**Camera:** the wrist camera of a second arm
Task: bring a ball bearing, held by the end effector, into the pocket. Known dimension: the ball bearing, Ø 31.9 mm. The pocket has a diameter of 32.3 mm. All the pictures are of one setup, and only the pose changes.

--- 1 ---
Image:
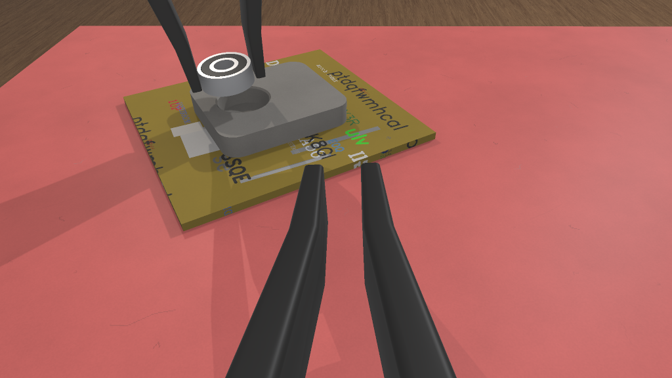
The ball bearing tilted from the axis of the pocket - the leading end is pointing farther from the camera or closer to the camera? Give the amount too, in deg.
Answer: farther, 3°
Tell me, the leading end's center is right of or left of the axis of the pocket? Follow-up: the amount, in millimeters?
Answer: left, 7.2 mm

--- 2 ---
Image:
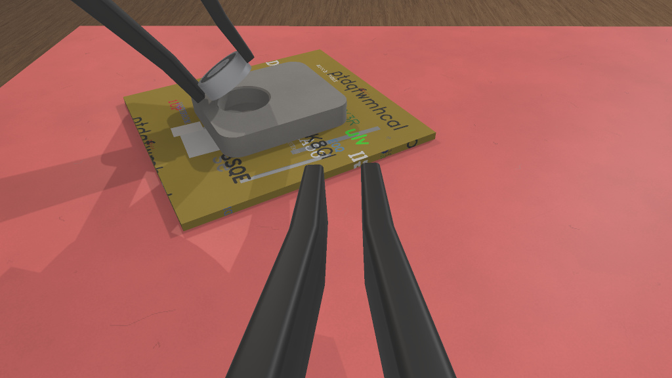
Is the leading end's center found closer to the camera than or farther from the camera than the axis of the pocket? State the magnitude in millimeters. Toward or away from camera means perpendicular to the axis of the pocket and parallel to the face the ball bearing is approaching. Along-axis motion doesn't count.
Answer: farther, 1.9 mm
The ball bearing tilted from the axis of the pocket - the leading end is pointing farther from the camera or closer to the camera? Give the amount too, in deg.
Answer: closer, 13°
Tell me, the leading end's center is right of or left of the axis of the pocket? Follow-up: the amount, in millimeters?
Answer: left, 5.7 mm

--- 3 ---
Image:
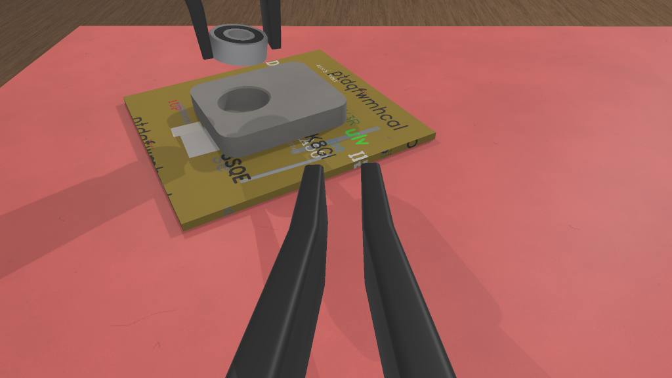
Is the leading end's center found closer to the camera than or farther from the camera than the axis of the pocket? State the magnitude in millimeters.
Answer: closer, 5.3 mm
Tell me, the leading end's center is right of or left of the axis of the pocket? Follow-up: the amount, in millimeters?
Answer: right, 1.4 mm
